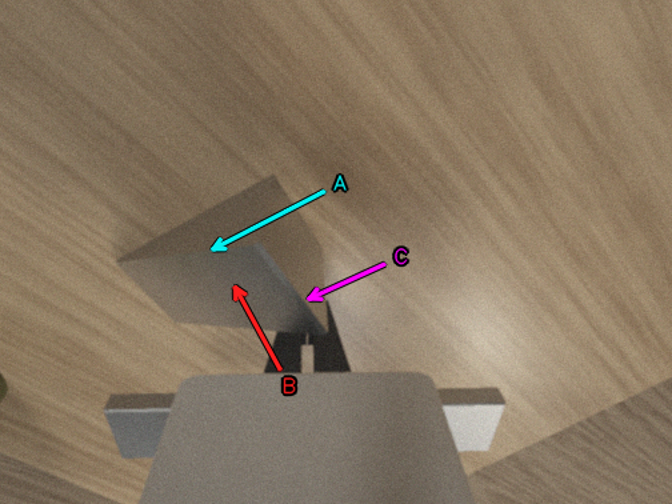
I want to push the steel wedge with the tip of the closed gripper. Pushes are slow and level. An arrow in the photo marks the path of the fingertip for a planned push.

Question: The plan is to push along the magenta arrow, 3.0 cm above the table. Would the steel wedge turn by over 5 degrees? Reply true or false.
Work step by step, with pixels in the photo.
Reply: The push goes from (384, 264) to (309, 298).
In the photo, it goes mostly left.
The center of mass is at (236, 264). Projected to the push's height, it's at (229, 287).
The push's line passes below the center of mass.
Pushing left, below the center of mass, turns it clockwise.
Answer: true
